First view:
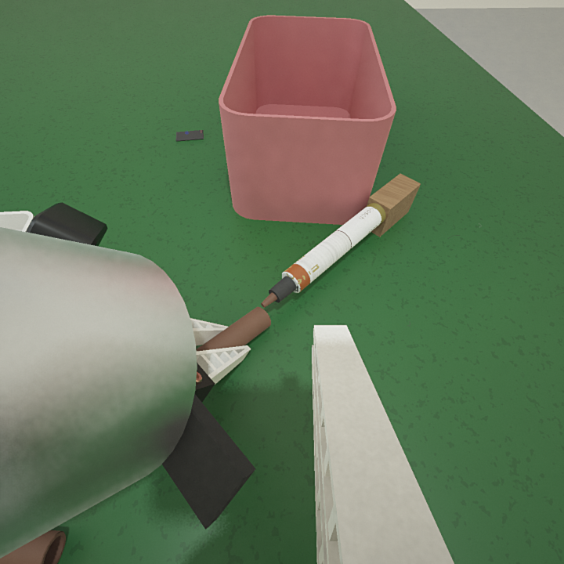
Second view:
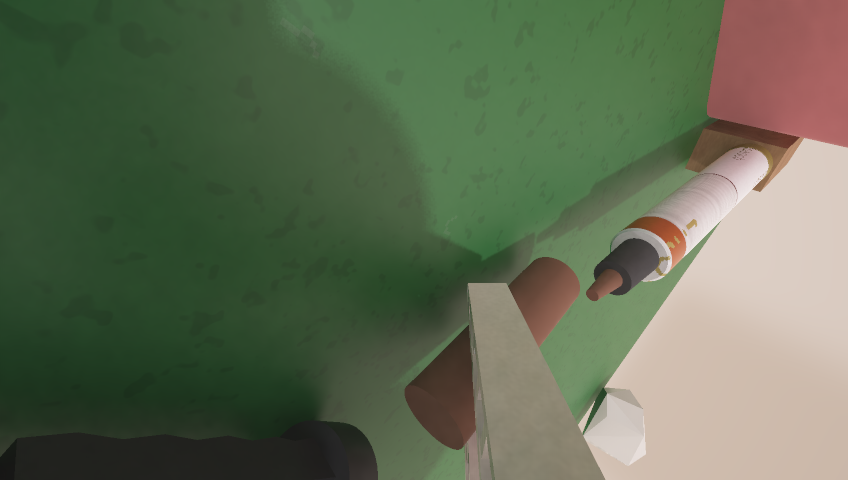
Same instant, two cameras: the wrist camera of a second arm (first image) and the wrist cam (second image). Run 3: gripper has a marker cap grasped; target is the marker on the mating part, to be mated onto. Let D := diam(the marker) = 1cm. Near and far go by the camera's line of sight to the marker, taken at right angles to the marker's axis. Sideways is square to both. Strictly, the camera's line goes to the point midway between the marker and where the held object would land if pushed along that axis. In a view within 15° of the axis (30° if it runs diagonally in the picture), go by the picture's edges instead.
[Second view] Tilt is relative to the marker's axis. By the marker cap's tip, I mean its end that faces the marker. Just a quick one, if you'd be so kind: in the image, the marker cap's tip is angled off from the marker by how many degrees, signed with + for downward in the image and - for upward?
-8°

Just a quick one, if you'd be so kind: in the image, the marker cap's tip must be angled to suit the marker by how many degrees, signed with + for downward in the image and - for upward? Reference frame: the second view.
+8°

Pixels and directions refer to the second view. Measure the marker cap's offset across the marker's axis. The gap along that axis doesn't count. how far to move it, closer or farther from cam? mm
closer, 4.8 mm

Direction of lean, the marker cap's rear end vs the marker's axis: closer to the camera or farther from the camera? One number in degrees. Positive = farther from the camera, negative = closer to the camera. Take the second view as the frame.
-3

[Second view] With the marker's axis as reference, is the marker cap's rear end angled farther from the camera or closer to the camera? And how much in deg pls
3 degrees closer

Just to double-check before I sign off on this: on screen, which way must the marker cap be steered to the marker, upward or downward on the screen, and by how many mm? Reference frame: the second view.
Downward, 7.9 mm

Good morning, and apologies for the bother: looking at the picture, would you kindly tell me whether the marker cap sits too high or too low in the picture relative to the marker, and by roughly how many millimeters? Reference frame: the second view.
Too high, by 7.9 mm
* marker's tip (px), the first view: x=262, y=305
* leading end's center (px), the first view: x=263, y=316
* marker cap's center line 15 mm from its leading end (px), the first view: x=243, y=331
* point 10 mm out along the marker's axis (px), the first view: x=249, y=316
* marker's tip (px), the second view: x=592, y=295
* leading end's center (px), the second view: x=553, y=280
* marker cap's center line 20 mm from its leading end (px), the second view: x=509, y=329
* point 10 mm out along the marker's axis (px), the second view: x=566, y=317
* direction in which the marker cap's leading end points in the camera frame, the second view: [0.66, -0.46, 0.59]
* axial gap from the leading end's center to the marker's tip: 1.1 mm
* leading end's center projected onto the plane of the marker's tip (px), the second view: x=556, y=278
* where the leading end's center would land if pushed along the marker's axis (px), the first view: x=264, y=315

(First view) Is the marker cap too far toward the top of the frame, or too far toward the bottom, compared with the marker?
Too far toward the bottom

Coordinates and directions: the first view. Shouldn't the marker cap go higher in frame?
Yes
